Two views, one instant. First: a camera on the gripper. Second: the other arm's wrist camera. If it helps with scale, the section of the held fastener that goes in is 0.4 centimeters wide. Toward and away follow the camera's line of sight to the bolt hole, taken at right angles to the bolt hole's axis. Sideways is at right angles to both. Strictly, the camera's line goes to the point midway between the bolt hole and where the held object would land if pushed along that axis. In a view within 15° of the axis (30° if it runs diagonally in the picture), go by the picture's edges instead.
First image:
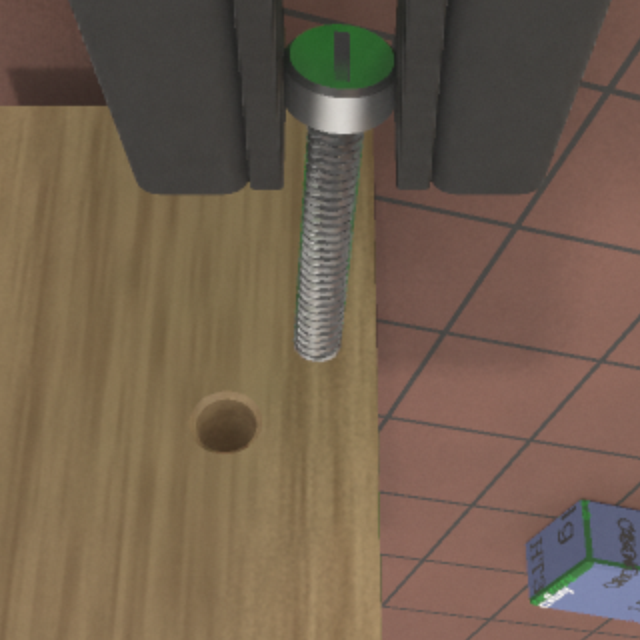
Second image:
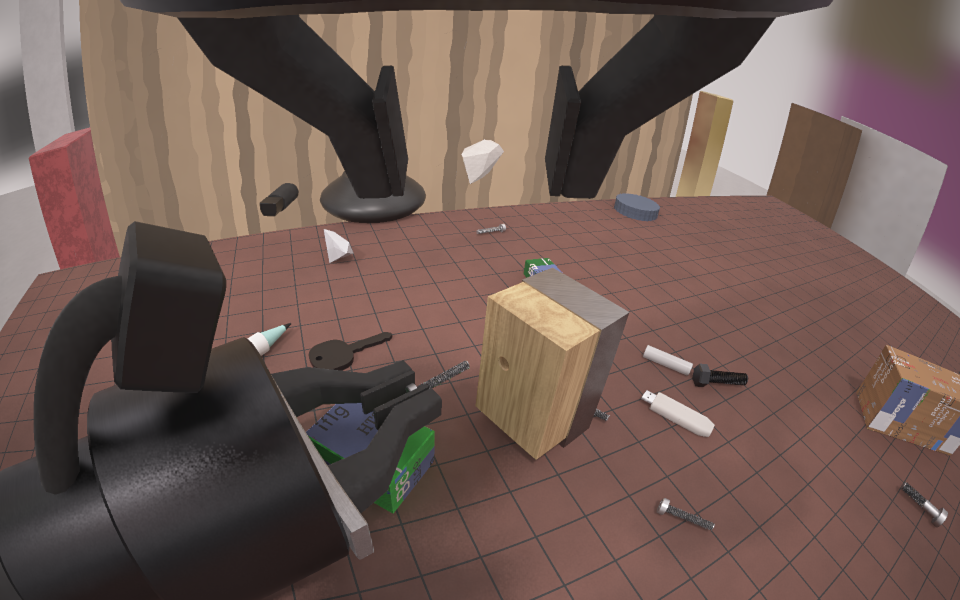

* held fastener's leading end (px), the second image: [467, 364]
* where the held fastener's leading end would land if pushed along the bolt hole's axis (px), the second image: [490, 352]
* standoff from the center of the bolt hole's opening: 13 mm

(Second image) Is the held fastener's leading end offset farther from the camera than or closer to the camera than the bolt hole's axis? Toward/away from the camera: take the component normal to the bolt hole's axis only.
farther
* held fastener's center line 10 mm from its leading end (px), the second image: [447, 375]

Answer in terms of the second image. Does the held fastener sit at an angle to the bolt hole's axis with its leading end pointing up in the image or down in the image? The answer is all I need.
up

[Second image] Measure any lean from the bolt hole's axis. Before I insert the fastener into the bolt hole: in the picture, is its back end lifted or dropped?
Dropped
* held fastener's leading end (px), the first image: [316, 345]
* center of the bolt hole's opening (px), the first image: [225, 422]

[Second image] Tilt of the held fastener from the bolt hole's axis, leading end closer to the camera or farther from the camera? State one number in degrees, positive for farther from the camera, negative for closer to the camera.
-9

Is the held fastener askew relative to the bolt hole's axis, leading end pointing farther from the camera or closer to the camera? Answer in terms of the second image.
closer
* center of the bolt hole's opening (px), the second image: [503, 363]
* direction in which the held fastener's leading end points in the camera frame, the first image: [-0.07, 0.59, 0.80]
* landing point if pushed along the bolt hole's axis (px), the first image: [319, 424]
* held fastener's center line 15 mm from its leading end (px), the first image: [329, 206]
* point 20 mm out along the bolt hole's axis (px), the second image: [466, 383]
